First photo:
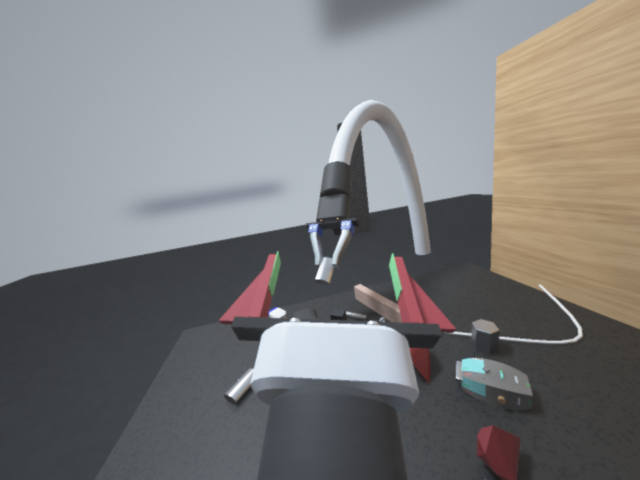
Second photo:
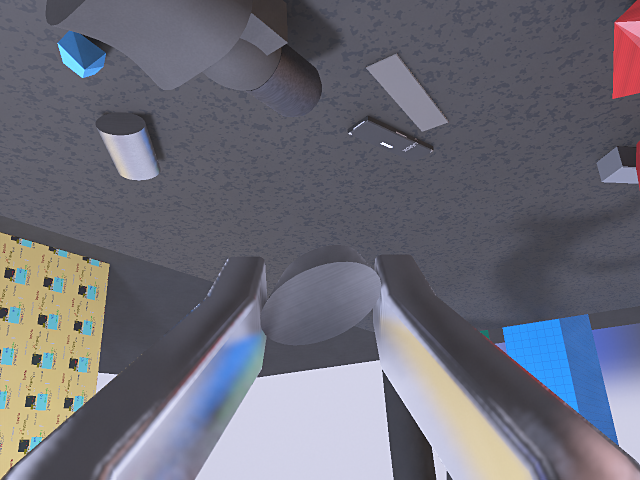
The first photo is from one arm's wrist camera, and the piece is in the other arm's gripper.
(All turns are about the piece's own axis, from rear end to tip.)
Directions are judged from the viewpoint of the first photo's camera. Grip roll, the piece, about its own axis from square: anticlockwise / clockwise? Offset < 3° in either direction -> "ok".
clockwise

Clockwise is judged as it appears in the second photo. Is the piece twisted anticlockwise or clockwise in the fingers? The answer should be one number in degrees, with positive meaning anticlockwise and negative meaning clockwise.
+23

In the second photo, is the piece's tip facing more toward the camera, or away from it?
away
